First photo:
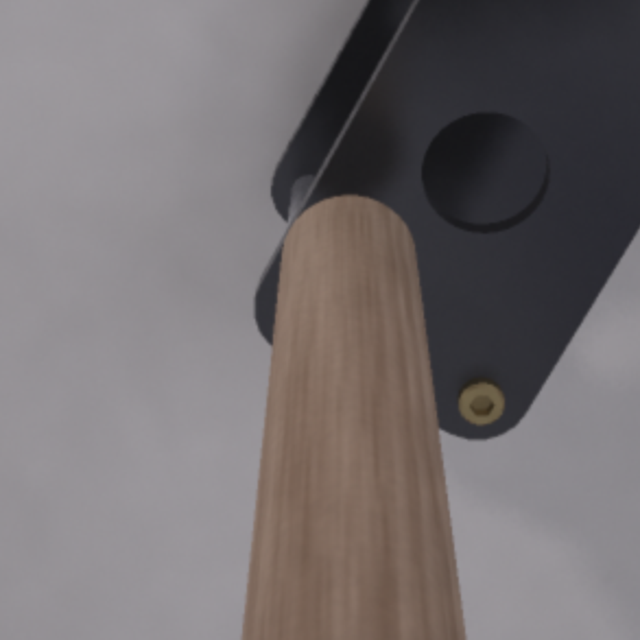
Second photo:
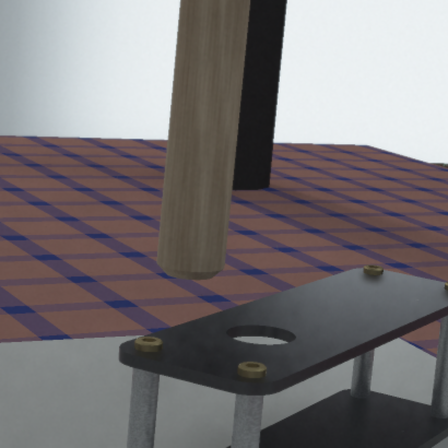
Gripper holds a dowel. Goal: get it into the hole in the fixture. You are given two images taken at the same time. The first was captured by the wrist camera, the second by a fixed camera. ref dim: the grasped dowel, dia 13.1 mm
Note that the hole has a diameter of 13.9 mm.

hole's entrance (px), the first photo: [485, 173]
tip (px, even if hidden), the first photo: [348, 249]
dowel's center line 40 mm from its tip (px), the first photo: [352, 507]
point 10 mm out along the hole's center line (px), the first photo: [496, 212]
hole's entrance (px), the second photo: [261, 334]
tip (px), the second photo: [189, 274]
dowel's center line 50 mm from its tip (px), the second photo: [213, 18]
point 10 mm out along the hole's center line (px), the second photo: [265, 286]
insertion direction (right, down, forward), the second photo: [-0.11, 0.98, 0.14]
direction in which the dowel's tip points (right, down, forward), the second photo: [-0.12, 0.99, 0.13]
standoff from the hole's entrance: 11.6 mm
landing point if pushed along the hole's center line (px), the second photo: [184, 332]
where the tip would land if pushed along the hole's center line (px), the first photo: [348, 201]

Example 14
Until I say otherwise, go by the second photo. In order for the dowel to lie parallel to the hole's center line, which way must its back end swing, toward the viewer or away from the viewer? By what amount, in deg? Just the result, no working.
toward, 1°

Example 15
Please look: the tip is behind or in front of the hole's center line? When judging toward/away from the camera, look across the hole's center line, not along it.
in front
